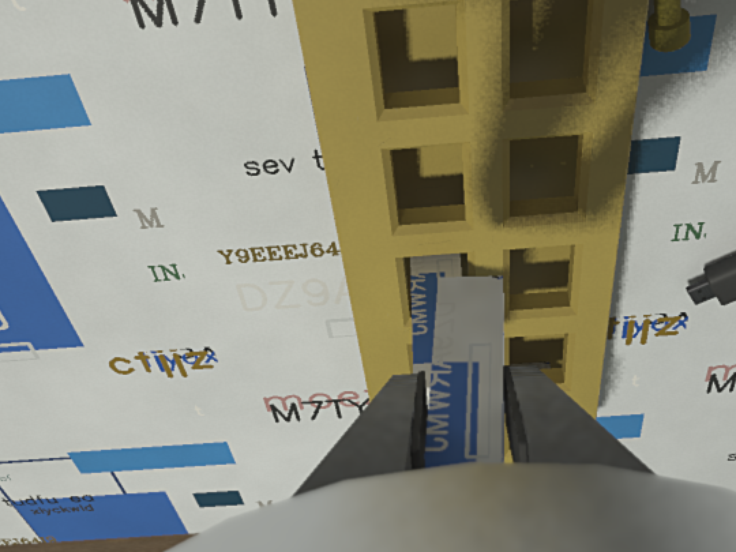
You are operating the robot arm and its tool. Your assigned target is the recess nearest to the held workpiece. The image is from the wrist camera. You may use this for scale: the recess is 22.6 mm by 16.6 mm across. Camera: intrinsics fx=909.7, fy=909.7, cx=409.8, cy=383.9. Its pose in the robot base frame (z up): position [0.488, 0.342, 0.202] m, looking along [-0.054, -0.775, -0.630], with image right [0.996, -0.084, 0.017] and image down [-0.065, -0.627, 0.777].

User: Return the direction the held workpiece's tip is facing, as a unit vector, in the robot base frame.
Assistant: [0.08, -0.07, -0.99]
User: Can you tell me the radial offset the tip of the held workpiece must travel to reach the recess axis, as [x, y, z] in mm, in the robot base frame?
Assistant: [-7.8, -0.3, 0.0]
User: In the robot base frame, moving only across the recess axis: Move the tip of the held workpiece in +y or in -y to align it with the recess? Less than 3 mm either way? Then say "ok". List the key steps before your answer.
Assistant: Move right ≈ -7.8 mm, along [1.00, 0.00, 0.00]
Move away from the camera ≈ 0.4 mm, along [0.00, -1.00, 0.00]
y: -7.8 × 0.0 + 0.4 × -1.0 = -0.4 mm
Answer: ok
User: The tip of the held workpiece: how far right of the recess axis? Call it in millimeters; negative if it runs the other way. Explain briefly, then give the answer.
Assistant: Tip at [472, 309], recess at [429, 191]
Gap along the axis ≈ 39.6 mm
Pushed straight in, it lands at [462, 187]
Its miss has a component of 33.2 px right
Scale that way ≈ 4.26 px/mm
Offset = 33.2 / 4.26 = 7.8 mm
Answer: 7.8
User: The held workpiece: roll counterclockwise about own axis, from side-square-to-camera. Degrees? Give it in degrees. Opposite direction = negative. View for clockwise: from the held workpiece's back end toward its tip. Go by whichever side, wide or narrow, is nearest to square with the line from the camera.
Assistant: 4
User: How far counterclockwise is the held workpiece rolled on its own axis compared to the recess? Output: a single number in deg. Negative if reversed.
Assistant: 0
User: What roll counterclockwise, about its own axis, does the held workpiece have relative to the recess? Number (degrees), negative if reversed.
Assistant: 0
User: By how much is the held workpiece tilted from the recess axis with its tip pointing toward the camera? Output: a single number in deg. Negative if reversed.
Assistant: -4
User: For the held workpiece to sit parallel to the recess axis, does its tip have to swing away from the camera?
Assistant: No
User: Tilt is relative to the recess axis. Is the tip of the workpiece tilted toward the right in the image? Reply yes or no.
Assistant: yes
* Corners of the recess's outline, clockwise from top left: [389, 154], [462, 148], [466, 225], [398, 230]
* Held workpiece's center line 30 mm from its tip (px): [468, 419]
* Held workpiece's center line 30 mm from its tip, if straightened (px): [482, 426]
